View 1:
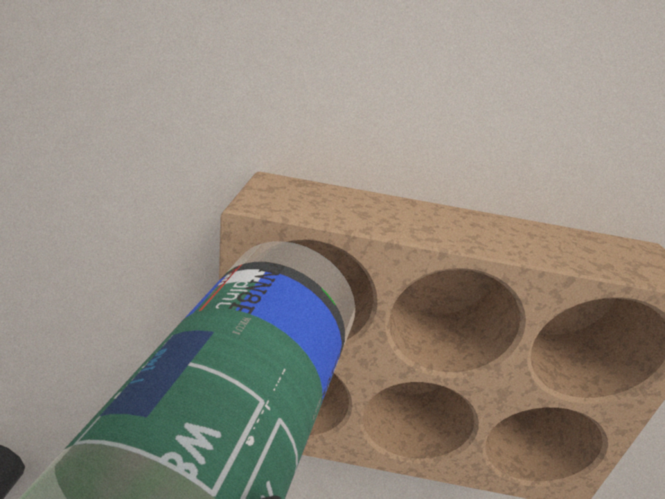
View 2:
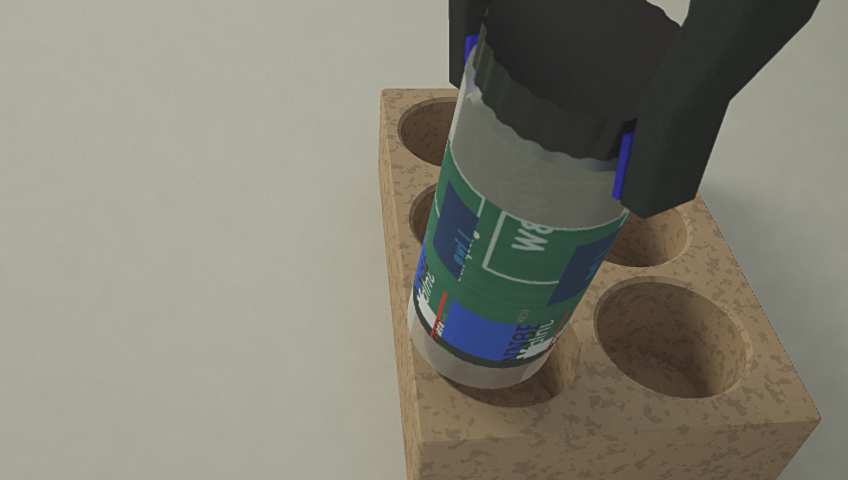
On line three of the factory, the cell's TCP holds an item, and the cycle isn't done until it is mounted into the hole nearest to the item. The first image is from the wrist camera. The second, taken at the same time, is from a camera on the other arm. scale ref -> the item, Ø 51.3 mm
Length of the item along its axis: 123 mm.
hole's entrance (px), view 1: [309, 299]
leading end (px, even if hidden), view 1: [293, 296]
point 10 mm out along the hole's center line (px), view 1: [305, 313]
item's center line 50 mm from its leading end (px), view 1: [233, 391]
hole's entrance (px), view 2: [505, 339]
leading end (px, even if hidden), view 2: [479, 323]
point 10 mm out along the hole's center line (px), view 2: [509, 322]
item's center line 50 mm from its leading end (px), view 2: [513, 237]
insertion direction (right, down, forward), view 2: [-0.07, 0.72, 0.69]
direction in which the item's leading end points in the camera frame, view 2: [-0.14, 0.59, 0.80]
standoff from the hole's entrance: 16.7 mm
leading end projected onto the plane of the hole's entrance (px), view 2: [474, 353]
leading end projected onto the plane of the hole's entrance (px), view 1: [300, 274]
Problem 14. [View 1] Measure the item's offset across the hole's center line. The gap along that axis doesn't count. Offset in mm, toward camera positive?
11.6 mm
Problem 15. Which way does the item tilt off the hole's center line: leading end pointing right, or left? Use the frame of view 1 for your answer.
right
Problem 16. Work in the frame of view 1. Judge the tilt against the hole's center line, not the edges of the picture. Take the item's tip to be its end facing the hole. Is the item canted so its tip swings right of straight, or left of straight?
Right
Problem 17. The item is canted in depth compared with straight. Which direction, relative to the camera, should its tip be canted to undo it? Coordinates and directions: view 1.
Away from the camera
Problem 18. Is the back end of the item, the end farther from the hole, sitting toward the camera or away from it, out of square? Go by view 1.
Away from it
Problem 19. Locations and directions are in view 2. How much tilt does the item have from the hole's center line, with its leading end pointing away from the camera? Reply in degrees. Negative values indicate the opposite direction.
8.2
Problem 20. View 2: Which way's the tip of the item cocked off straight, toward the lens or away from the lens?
Away
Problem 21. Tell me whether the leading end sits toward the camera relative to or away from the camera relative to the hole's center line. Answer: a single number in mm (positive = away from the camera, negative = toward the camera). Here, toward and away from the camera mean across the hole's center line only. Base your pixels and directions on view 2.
-9.1
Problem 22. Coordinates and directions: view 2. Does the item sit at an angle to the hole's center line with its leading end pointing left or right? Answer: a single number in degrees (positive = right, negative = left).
-6.3
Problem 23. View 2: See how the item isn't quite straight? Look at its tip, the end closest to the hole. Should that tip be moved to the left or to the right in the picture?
Right
